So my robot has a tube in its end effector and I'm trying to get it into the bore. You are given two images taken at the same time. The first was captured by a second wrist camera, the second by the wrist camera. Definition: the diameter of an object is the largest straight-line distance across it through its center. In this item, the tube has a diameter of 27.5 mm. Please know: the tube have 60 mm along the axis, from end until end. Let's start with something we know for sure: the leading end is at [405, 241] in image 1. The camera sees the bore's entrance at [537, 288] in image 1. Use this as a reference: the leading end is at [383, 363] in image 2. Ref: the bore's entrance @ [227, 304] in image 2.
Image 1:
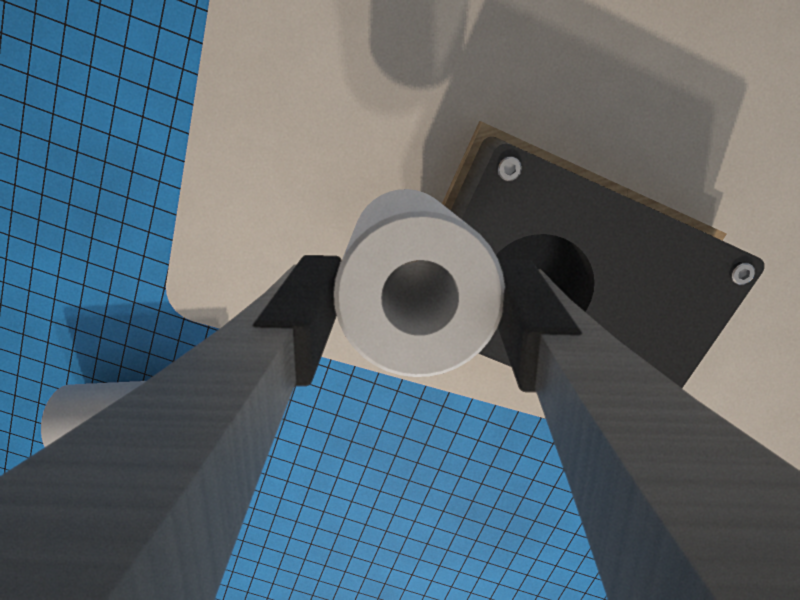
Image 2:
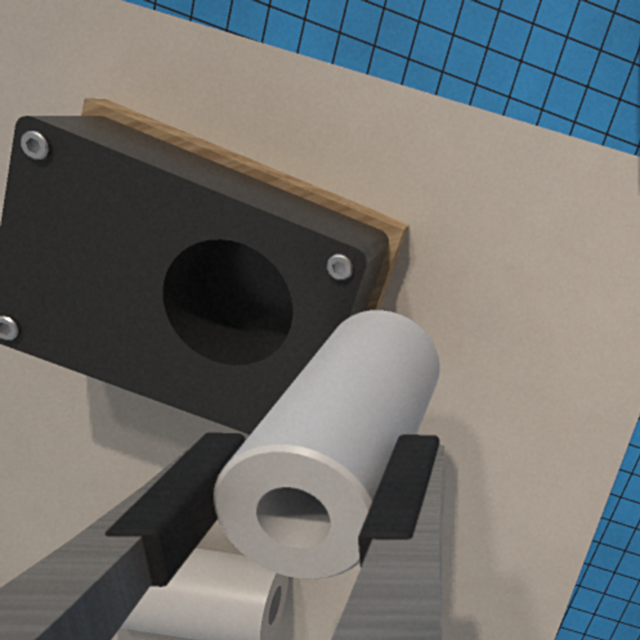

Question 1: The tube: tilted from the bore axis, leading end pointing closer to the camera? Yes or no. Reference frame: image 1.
No

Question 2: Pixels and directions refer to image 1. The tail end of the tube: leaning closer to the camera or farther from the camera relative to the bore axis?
Closer

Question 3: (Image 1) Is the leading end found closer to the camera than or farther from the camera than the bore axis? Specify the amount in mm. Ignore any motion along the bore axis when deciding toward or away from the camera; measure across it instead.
25.8 mm closer

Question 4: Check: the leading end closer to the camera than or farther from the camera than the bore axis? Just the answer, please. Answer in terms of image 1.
Closer

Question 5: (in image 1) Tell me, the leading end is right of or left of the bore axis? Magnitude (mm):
30.1 mm left

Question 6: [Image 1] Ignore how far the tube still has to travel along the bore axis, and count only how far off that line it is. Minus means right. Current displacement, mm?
30.1 mm

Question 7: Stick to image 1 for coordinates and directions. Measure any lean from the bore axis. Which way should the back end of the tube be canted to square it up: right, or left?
It should be canted left.

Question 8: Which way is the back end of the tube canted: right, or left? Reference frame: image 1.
It's canted right.
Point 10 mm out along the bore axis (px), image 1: [545, 301]
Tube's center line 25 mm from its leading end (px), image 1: [409, 258]
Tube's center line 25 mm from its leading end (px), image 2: [354, 413]
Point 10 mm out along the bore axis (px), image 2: [210, 315]
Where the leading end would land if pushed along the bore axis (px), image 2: [386, 359]
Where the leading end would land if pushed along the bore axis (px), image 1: [405, 238]
